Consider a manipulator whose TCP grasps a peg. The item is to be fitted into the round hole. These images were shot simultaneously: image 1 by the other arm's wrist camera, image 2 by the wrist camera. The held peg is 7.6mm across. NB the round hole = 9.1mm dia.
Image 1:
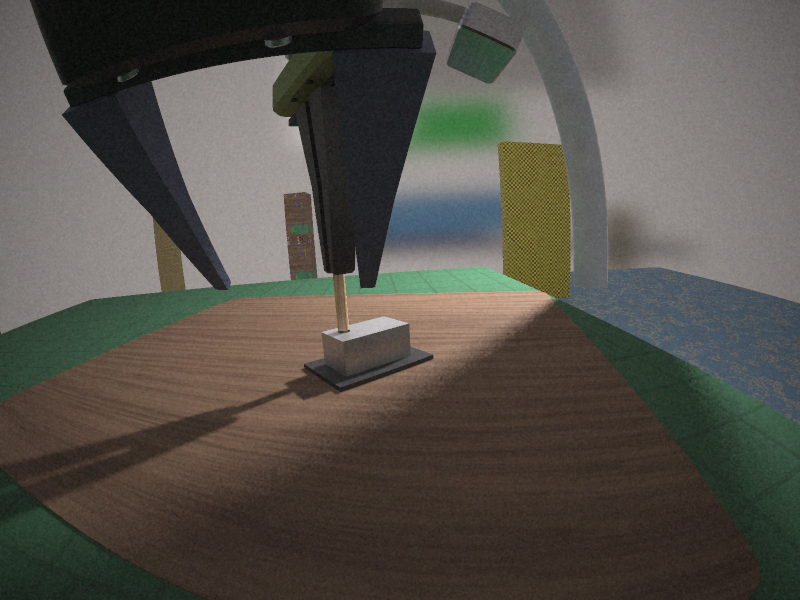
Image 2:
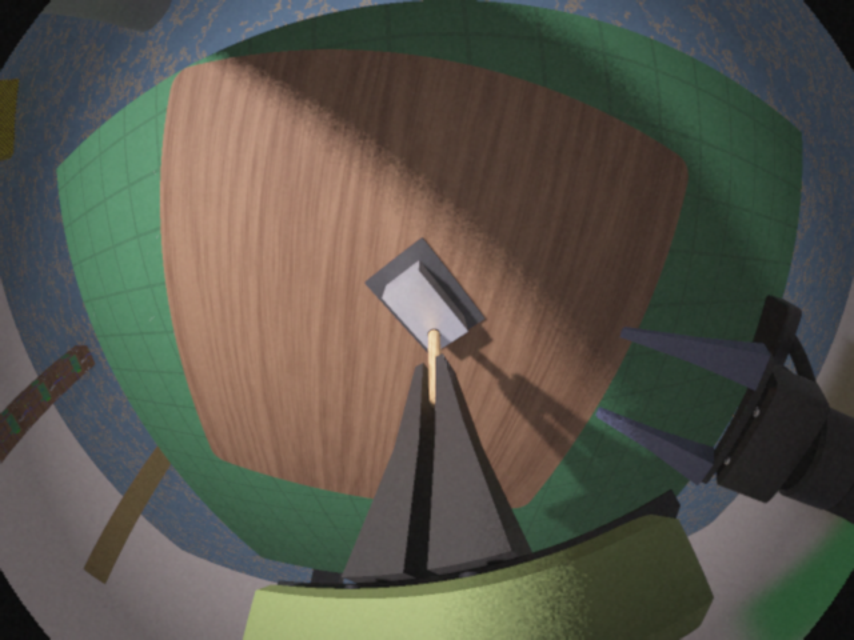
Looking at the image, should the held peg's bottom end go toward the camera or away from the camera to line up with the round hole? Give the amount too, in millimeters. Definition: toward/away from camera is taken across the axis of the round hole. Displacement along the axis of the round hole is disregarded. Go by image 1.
0 mm
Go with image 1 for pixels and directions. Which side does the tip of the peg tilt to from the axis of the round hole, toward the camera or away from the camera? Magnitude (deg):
0°
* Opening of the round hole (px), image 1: (343, 331)
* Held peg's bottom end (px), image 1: (343, 329)
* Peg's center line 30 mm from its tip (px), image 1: (339, 285)
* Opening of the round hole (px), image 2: (434, 334)
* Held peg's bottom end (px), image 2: (434, 335)
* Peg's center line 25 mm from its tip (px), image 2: (435, 355)
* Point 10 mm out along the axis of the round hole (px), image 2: (434, 342)
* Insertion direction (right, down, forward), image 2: [0.00, -0.44, 0.90]
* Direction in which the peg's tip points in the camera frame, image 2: [0.00, -0.44, 0.90]
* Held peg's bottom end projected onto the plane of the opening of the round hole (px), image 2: (434, 334)
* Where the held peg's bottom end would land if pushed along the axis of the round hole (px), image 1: (343, 331)
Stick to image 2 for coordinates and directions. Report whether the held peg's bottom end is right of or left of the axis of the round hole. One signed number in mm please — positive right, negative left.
0
